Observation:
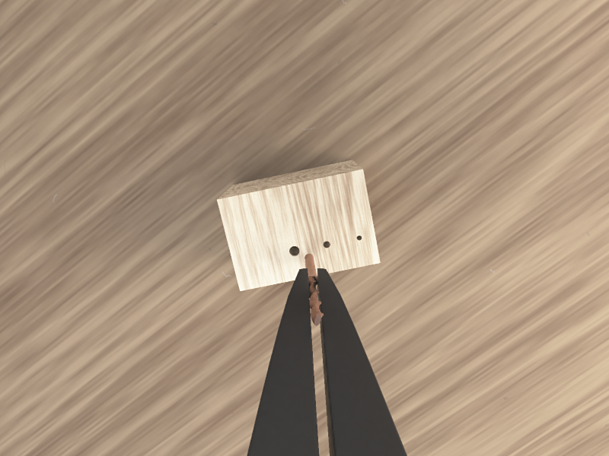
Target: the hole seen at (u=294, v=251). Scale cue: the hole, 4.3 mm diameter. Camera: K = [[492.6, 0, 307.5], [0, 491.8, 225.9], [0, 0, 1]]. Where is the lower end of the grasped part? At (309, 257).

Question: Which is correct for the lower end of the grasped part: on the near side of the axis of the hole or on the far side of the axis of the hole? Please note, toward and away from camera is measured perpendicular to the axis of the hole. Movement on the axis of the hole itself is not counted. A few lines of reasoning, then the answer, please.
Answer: Leading end at (309, 257), hole at (294, 251)
Gap along the axis ≈ 2.2 mm
Pushed straight in, it lands at (309, 256)
Its miss has a component of 4.9 px to the far side
Scale that way ≈ 2.28 px/mm
Offset = 4.9 / 2.28 = 2.1 mm
Answer: Far side
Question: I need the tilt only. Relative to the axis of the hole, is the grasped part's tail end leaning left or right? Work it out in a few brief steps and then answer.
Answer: Leading end at (309, 257)
50 mm back along its center line: (315, 300)
If it were straight, that would be at (310, 301)
The difference has a component of 4.5 px right
At about 3.13 px/mm, that's 4.5 / 3.13 = 1.4 mm
Its tail end leans asin(1.4 / 50) = 2° that way, so its leading end points left
Answer: Right
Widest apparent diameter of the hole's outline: 10 px
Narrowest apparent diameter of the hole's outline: 10 px
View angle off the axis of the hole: 15 degrees
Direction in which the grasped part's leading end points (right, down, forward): [-0.04, -0.21, 0.98]
